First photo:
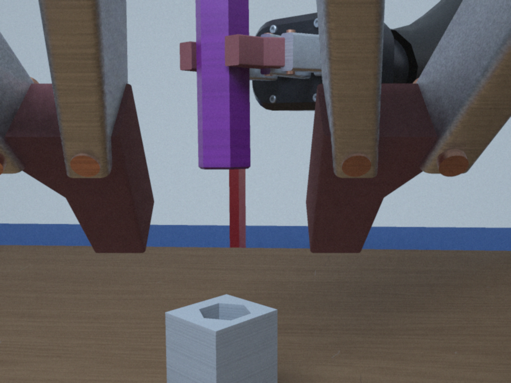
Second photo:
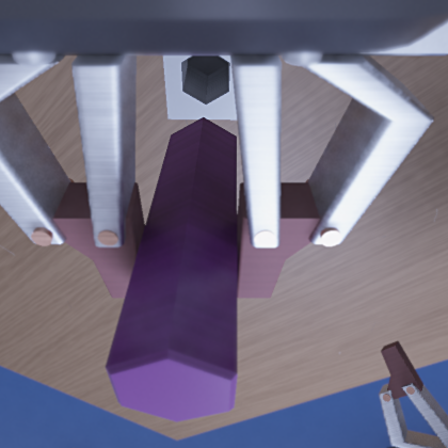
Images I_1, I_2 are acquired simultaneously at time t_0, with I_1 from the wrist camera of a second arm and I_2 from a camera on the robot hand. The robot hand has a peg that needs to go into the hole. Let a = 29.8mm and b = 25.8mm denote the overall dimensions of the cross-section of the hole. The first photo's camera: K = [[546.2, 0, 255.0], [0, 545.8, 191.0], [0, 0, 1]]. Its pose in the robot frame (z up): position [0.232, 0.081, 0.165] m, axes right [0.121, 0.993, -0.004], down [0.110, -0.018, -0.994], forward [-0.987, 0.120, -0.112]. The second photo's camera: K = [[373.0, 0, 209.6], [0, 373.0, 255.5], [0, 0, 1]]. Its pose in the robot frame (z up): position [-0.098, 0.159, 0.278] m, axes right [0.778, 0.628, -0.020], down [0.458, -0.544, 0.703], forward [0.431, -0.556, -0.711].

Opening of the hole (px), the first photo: (224, 311)
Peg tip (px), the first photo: (224, 168)
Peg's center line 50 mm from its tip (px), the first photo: (222, 72)
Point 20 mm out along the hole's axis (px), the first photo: (224, 275)
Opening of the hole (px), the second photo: (205, 77)
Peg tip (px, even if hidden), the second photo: (204, 151)
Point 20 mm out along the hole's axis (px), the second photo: (204, 92)
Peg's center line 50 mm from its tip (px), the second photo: (193, 233)
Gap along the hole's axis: 78.0 mm
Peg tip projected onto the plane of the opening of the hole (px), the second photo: (208, 78)
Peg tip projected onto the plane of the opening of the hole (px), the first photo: (225, 312)

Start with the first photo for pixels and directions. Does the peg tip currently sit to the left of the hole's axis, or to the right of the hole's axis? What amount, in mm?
Right, 0.6 mm

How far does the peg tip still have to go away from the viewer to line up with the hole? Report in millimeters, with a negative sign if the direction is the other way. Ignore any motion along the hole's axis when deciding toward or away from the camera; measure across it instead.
1.6

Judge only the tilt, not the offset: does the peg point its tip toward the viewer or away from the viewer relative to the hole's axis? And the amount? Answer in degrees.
Toward, 2°

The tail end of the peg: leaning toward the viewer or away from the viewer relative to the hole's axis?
Away

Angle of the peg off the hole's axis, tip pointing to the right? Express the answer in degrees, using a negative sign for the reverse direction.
0

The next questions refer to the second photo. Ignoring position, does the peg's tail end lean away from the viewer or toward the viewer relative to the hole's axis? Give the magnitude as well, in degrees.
Toward, 1°

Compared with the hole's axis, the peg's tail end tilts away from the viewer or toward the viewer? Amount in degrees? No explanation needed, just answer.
Toward, 1°

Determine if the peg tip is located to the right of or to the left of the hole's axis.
Right

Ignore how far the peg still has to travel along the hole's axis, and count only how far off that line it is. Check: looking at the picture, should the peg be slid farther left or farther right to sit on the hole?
Farther left
